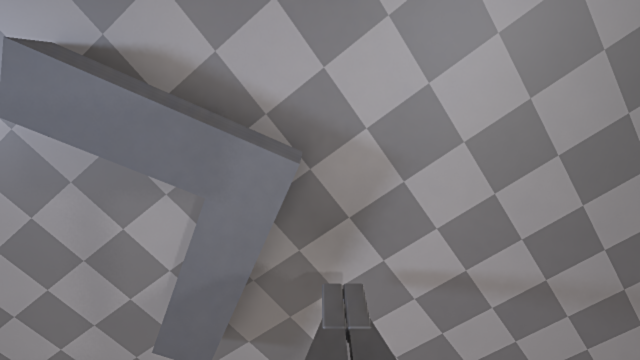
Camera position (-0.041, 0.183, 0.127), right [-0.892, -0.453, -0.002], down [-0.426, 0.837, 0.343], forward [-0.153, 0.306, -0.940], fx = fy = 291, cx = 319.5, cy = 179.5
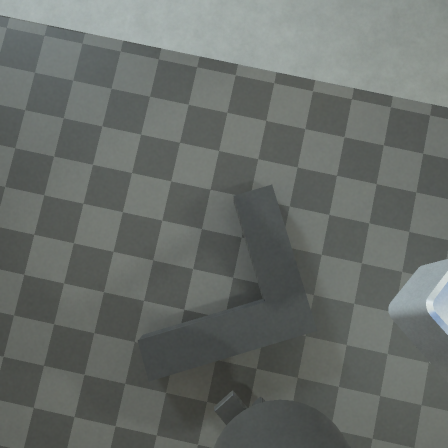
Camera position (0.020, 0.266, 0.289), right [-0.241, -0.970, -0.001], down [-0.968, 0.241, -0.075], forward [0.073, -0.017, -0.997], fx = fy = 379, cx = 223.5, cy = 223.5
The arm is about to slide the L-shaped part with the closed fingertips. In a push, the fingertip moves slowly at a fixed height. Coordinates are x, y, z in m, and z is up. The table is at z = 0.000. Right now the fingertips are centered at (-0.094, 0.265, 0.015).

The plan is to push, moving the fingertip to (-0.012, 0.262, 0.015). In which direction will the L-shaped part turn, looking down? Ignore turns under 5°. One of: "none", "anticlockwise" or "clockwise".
none

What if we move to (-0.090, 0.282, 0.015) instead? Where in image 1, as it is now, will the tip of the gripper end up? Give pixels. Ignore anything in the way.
(320, 312)
